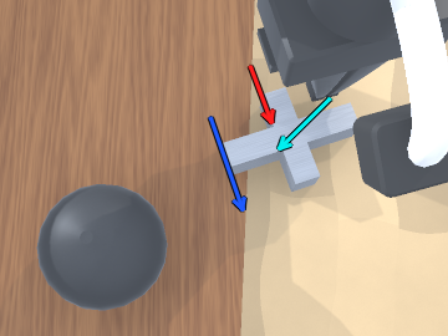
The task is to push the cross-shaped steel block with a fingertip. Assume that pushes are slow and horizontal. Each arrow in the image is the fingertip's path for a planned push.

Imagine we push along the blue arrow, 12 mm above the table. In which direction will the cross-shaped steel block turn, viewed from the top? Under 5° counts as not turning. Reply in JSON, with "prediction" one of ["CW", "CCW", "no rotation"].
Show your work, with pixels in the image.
The push goes from (210, 118) to (242, 209).
In the image, it goes mostly down.
The center of mass is at (288, 140).
The push's line passes left of the center of mass.
Pushing down, left of the center of mass, turns it counterclockwise.
Answer: {"prediction": "CCW"}
